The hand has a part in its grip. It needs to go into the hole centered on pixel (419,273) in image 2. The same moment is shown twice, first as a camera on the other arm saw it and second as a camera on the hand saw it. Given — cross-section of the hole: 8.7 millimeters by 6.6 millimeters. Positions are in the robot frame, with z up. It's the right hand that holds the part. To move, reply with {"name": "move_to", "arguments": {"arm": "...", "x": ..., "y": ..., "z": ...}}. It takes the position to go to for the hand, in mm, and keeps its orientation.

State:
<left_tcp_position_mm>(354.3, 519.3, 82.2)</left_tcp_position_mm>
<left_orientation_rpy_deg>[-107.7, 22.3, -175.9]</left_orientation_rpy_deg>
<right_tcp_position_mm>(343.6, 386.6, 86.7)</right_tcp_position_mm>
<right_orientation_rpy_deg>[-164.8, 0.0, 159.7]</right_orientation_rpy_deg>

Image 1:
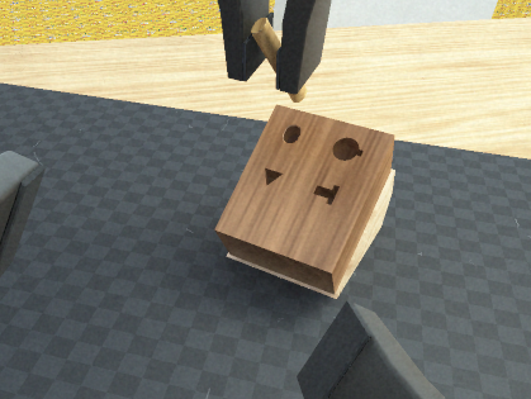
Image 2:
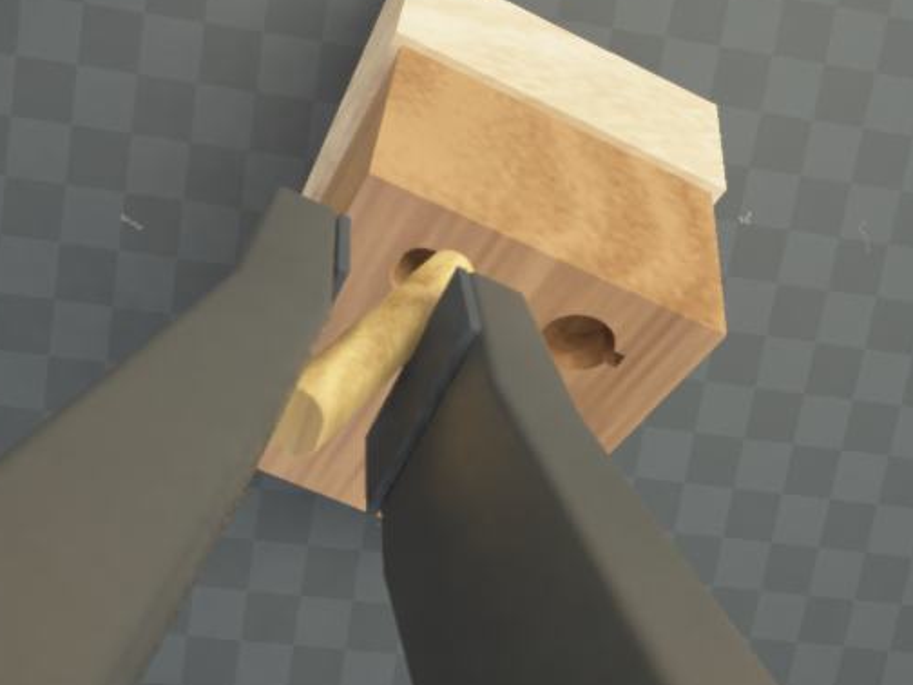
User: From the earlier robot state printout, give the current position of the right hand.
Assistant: (343.6, 386.6, 86.7)
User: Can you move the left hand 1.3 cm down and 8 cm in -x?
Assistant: {"name": "move_to", "arguments": {"arm": "left", "x": 274.3, "y": 519.3, "z": 69.2}}
